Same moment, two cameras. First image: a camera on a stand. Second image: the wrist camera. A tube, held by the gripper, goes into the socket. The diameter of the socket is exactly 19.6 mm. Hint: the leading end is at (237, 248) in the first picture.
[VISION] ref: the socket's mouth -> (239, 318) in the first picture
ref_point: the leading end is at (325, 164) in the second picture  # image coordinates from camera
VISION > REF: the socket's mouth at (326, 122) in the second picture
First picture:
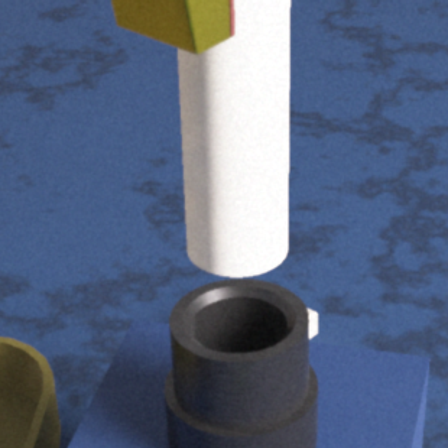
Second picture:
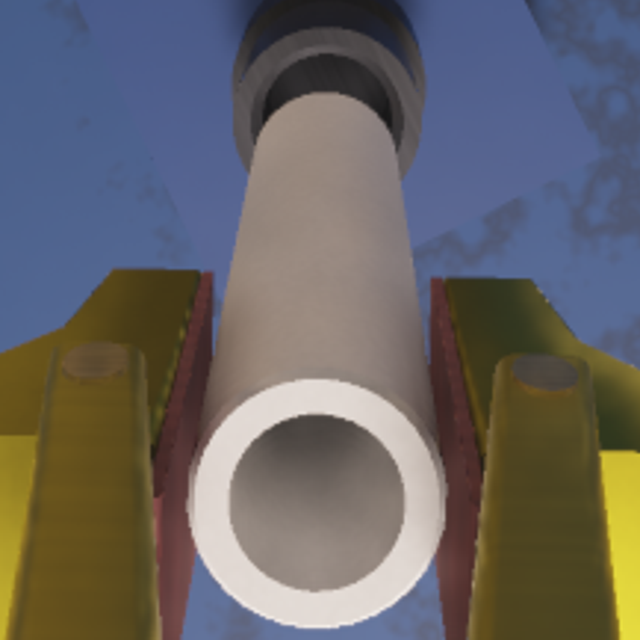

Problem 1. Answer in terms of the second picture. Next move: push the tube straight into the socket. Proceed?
Yes. It's lined up and straight, so slide it straight in.
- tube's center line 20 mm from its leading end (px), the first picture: (235, 156)
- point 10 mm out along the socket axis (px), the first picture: (238, 277)
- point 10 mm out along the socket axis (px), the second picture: (325, 146)
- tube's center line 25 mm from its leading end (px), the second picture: (322, 250)
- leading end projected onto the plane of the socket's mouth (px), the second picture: (326, 122)
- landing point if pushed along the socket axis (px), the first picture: (239, 318)
